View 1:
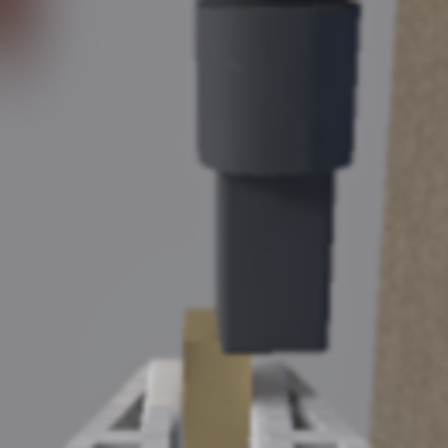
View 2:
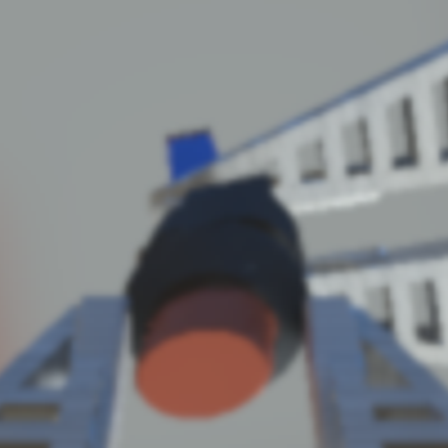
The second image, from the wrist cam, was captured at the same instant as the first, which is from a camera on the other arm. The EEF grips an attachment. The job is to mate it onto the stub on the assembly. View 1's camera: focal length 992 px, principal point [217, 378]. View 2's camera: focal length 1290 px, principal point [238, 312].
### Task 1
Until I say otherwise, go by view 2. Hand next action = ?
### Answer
Swing the attachment's tail end 6° right, pivoting on its leading end. Twist it 3° clockwise, as seen from its tail end. Shift the attachment 0.0032 m left and 0.0079 m down in the image. Then slide it straight on.
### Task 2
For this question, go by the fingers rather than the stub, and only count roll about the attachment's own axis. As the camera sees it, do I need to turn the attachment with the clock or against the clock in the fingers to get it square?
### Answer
with
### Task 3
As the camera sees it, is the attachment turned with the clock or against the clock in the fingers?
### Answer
against
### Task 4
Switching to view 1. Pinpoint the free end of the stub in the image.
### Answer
[217, 324]
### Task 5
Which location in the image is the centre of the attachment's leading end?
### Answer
[270, 334]
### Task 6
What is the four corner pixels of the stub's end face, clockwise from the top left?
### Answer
[184, 308], [250, 308], [252, 341], [182, 341]
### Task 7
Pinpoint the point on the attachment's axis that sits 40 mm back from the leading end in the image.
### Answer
[275, 28]
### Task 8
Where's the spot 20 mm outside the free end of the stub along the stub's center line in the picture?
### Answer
[217, 191]
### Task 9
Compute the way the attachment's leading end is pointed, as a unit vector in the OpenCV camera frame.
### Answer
[0.01, 0.91, 0.42]
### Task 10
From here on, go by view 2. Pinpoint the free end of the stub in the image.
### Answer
[216, 268]
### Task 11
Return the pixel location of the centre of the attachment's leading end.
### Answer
[236, 222]
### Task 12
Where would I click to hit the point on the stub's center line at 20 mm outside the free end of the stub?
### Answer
[223, 297]
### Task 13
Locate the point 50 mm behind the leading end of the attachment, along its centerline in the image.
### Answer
[217, 306]
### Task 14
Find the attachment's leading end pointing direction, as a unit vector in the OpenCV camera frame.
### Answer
[0.05, -0.28, 0.96]
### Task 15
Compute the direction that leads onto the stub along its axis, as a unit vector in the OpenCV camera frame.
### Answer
[-0.07, -0.26, 0.96]
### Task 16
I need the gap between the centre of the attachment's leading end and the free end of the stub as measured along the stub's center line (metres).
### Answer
0.0009 m
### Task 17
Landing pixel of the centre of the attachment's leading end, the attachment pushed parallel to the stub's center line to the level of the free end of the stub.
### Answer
[236, 221]
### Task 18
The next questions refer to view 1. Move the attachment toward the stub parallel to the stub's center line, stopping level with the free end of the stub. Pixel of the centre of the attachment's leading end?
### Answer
[270, 340]
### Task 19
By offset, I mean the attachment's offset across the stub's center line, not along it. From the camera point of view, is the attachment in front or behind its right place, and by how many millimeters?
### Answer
In front, 4.3 mm
